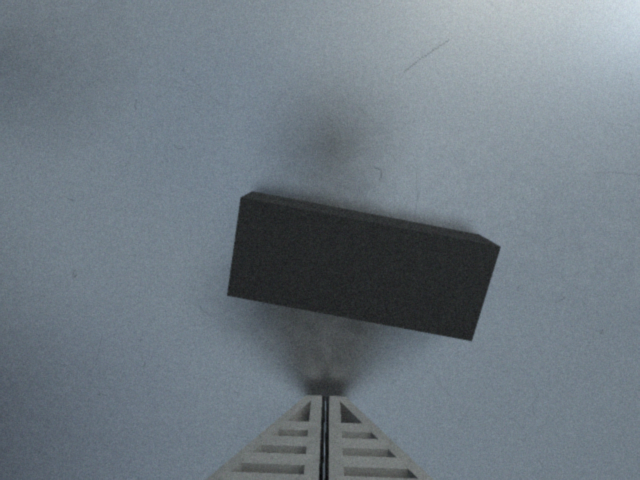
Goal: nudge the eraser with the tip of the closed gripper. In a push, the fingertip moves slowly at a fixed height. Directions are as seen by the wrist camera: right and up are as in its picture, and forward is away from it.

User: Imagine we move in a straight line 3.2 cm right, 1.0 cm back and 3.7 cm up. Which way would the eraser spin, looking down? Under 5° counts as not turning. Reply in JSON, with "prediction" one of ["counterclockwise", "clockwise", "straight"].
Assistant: {"prediction": "counterclockwise"}
